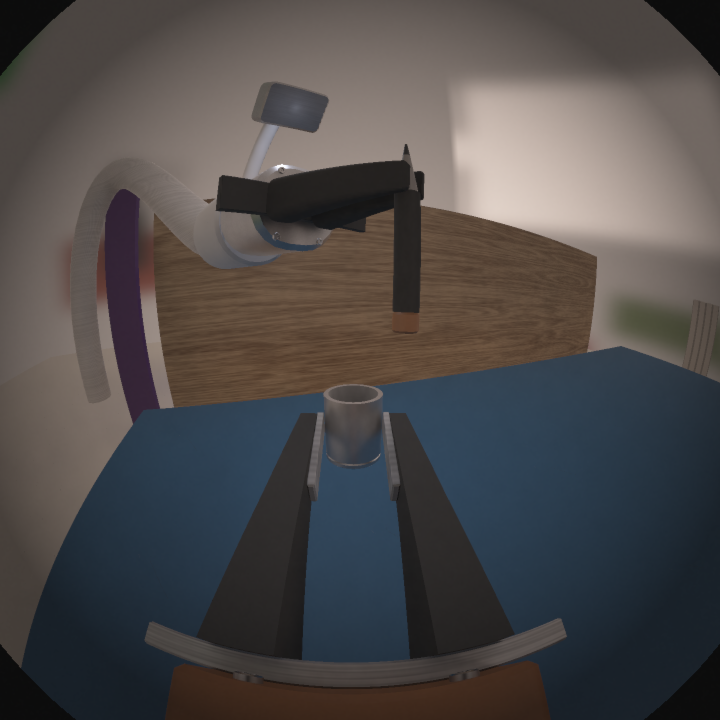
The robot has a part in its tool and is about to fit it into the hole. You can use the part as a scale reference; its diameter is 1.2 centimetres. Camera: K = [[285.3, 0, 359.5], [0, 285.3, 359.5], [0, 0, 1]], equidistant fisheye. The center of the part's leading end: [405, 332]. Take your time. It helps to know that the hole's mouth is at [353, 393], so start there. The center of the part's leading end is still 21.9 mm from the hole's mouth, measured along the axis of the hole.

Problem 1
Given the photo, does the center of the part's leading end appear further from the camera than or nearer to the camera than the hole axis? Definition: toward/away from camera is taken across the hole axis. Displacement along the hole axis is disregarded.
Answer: Further

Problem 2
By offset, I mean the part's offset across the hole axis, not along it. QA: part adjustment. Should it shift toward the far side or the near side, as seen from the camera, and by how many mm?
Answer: Near side, 20 mm

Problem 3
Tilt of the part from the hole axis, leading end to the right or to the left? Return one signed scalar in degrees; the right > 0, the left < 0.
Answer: -1
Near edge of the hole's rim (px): [350, 402]
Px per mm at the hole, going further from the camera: 0.9
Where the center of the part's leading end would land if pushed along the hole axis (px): [403, 379]
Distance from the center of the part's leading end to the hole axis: 29 mm
